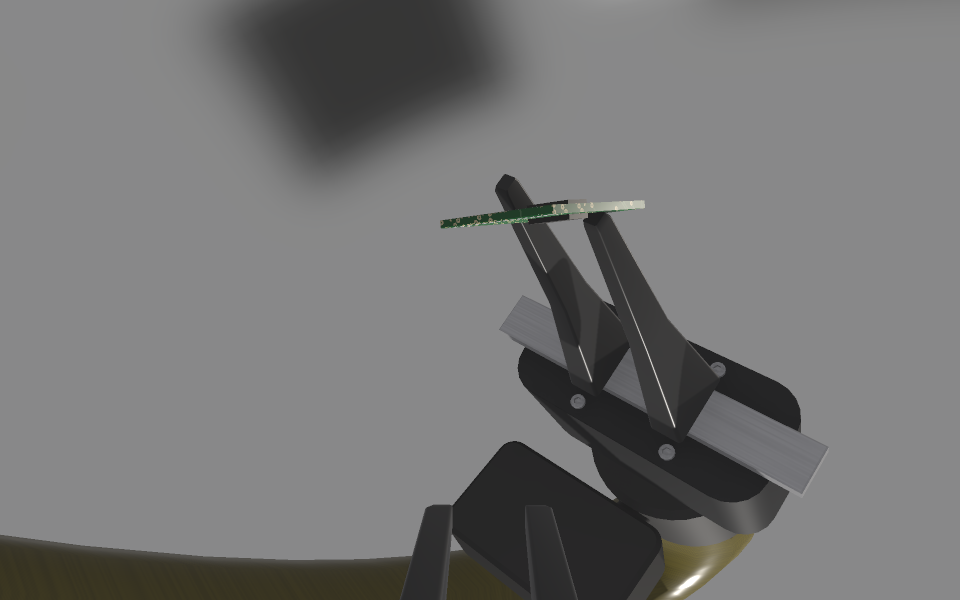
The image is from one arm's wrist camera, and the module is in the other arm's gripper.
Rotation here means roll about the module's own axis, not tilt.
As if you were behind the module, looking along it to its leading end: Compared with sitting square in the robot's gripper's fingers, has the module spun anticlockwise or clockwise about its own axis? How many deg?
clockwise, 25 degrees
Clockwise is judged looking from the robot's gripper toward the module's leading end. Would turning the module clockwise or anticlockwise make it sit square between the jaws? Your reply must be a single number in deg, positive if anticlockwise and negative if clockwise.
25
